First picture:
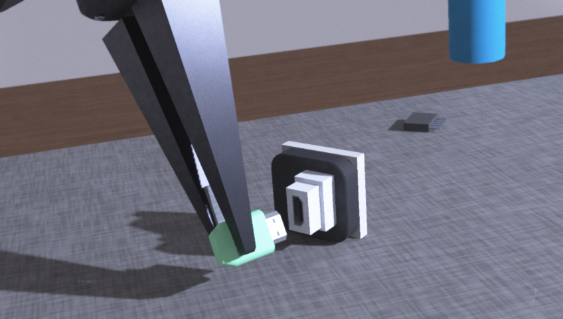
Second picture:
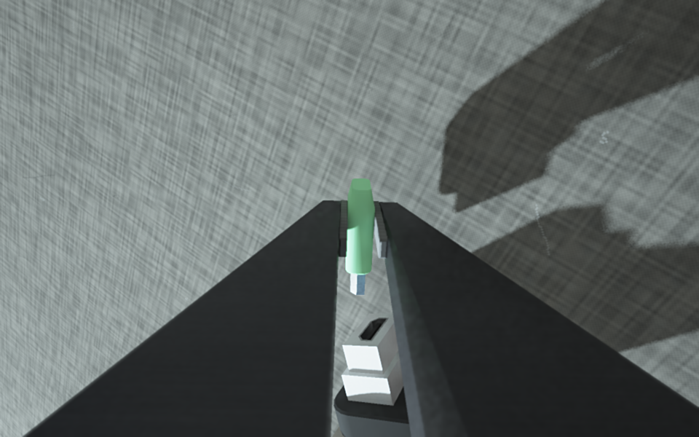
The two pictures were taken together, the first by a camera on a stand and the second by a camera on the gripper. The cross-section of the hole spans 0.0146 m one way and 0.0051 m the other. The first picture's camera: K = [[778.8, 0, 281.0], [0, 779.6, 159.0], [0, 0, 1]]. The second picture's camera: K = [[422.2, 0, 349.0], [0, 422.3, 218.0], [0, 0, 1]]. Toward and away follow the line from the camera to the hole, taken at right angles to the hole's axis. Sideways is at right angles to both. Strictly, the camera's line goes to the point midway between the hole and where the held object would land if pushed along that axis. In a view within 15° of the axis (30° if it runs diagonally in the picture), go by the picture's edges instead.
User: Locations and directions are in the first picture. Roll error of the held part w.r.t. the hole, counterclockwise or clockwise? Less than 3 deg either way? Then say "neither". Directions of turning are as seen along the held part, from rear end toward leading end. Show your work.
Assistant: Across its leading end, its midline runs from [276, 210] to [285, 239]
Matched to the hole, that would run from [279, 211] to [282, 238]
So it's rolled about 26° counterclockwise
So: Counterclockwise
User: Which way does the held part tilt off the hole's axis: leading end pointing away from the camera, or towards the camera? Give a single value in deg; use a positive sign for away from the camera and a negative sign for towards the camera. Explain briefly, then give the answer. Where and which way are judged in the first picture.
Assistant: If it were straight, the held part would be seen about 45° from end-on
It's seen about 59° from end-on
Its rear end leans 59 - 45 = 14° away from the camera, so its leading end points towards the camera
So: -14
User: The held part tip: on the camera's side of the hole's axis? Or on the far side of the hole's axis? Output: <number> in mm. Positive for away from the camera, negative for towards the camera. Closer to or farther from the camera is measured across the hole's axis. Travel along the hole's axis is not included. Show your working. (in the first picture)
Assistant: The first picture: leading end at [281, 225], hole at [298, 211]
The second picture: leading end at [357, 285], hole at [372, 328]
Let g be the gap along the axis, d the offset away from the first picture's camera, and s the offset downward in the first picture
s ≈ 1.1 mm
In the first picture it looks 10.1 mm out along the axis: 0.68 g + 0.73 d = 10.1
In the second picture it looks -1.7 mm across the axis (right is positive): 0.99 d - 0.11 s = -1.7
Solving: g = 16.6 mm, d = -1.6 mm
So: -1.6
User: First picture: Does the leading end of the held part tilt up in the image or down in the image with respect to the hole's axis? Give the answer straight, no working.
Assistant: Down
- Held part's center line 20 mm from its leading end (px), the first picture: [245, 238]
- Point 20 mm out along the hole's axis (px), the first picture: [273, 227]
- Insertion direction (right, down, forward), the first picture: [0.59, -0.31, 0.74]
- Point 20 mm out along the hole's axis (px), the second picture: [359, 275]
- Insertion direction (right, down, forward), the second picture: [0.23, 0.95, 0.20]
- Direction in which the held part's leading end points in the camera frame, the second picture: [-0.03, 0.94, 0.33]
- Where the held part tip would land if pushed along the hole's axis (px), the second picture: [367, 328]
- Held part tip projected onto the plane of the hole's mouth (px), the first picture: [301, 212]
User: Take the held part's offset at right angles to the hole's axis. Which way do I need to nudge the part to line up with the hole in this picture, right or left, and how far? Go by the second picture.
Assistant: Right, 1.7 mm
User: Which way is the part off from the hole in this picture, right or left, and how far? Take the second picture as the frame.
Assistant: Left, 1.7 mm
